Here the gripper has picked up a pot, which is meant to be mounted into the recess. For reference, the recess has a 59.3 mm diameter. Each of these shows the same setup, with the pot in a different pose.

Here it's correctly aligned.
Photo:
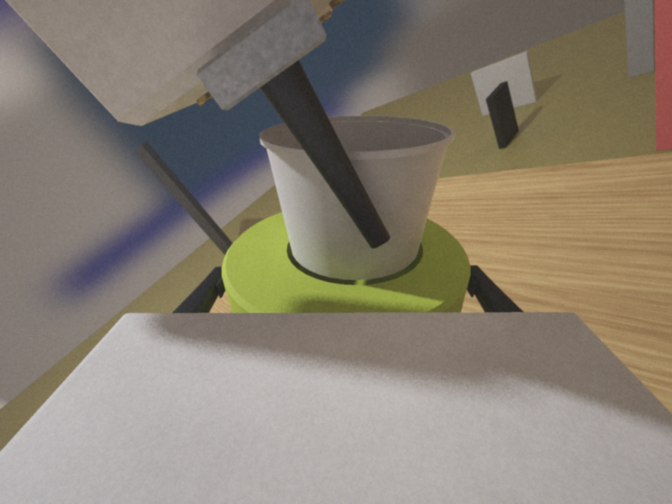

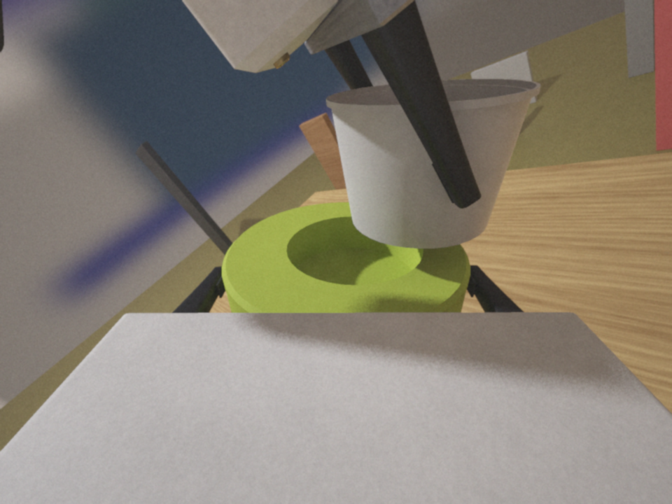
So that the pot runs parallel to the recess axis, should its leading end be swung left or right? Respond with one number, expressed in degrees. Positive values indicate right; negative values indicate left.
-3
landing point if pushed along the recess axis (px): [413, 241]
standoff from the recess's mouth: 13.0 mm

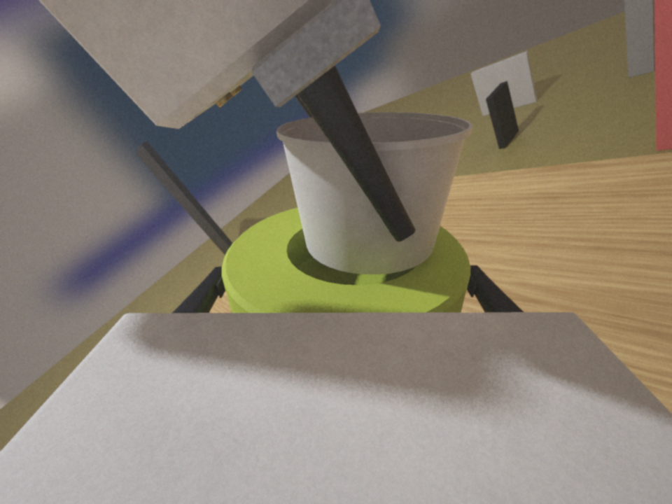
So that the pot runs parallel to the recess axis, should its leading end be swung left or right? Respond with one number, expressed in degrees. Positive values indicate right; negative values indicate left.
-1
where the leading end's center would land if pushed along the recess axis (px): [368, 243]
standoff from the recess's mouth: 2.2 mm

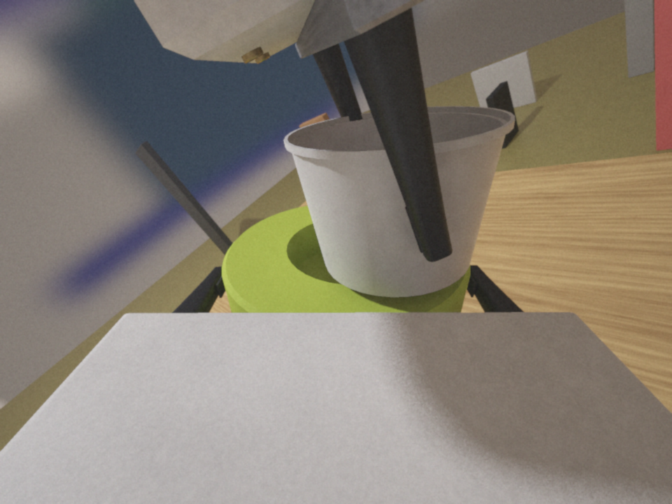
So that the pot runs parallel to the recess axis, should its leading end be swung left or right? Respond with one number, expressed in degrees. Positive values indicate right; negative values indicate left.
-5
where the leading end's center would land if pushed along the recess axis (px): [393, 262]
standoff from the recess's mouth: 4.8 mm

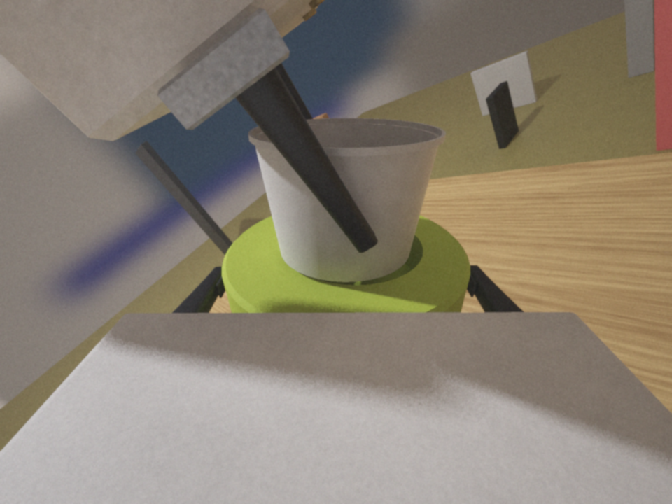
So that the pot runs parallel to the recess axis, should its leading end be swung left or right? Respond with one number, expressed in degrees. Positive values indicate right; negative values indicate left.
+1
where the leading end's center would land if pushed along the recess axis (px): [344, 247]
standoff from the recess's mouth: 1.1 mm

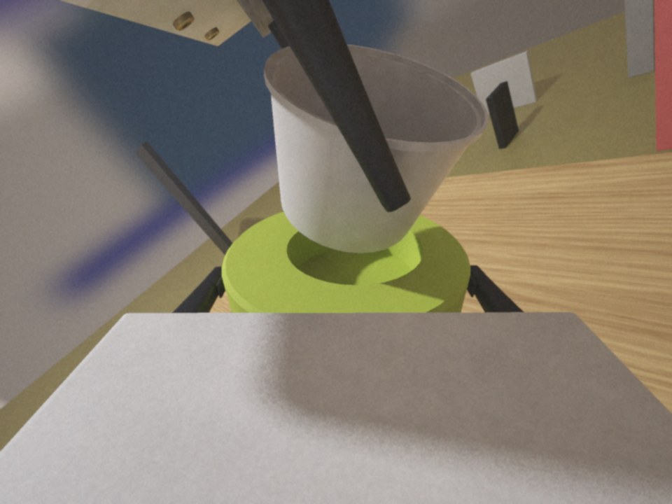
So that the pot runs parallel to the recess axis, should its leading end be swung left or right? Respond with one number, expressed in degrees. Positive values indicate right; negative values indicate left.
+12
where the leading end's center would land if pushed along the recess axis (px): [347, 242]
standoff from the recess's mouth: 18.7 mm

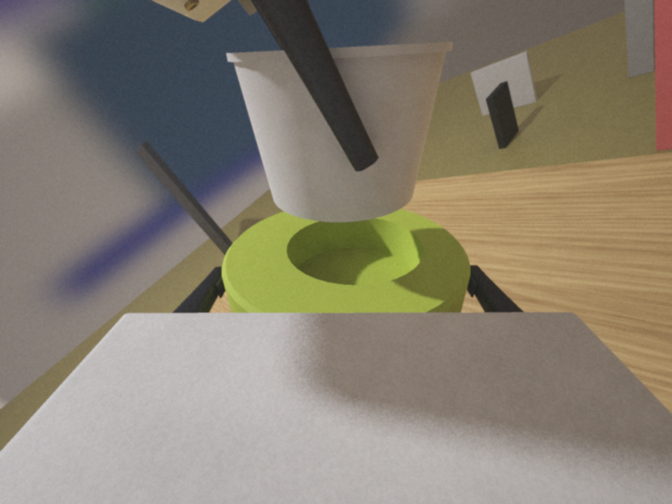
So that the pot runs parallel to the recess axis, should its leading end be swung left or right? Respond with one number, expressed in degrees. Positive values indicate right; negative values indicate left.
-1
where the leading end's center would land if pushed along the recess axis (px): [343, 245]
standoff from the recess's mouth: 25.5 mm

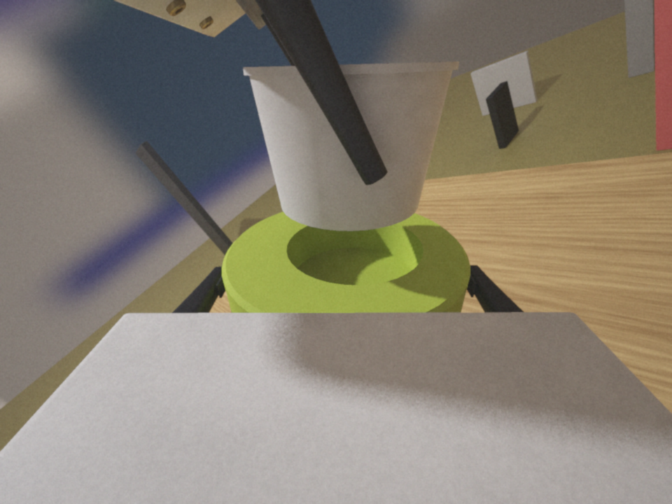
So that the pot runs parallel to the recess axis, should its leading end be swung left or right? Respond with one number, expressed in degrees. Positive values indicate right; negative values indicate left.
0
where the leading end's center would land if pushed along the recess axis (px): [349, 244]
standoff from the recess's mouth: 20.8 mm
